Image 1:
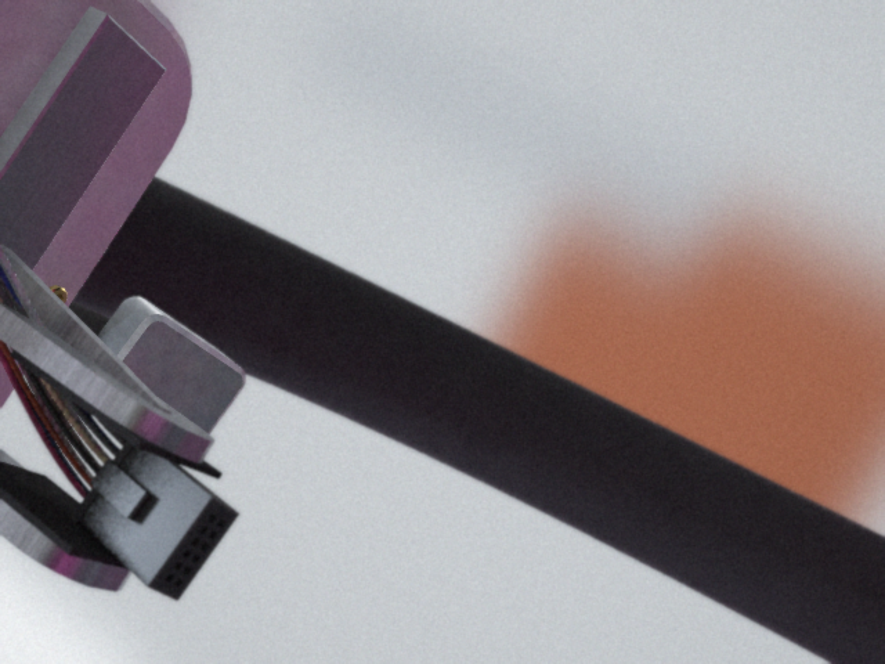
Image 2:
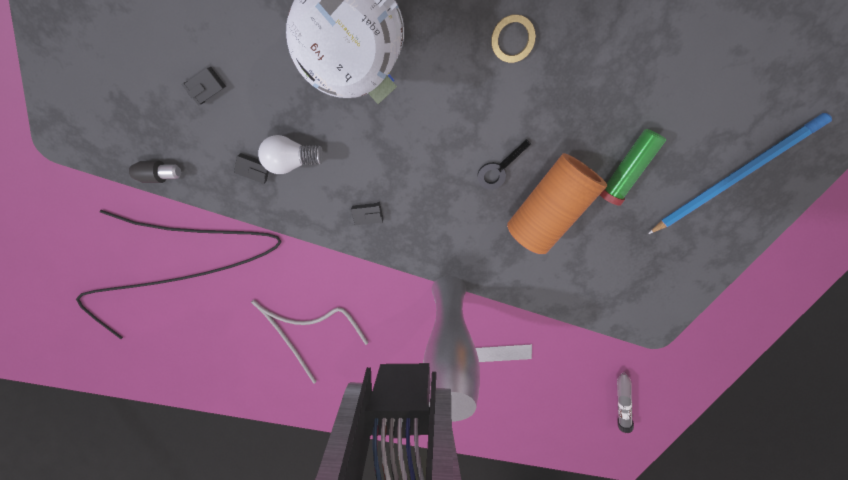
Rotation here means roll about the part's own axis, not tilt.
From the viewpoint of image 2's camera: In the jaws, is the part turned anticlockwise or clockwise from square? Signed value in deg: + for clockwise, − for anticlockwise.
-5
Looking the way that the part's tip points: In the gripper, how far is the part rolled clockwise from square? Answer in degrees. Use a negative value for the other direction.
-5
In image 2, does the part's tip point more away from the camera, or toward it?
away
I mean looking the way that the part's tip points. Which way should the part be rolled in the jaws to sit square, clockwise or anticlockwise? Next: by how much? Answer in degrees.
clockwise, 5°
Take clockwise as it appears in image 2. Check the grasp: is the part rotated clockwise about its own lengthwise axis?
no
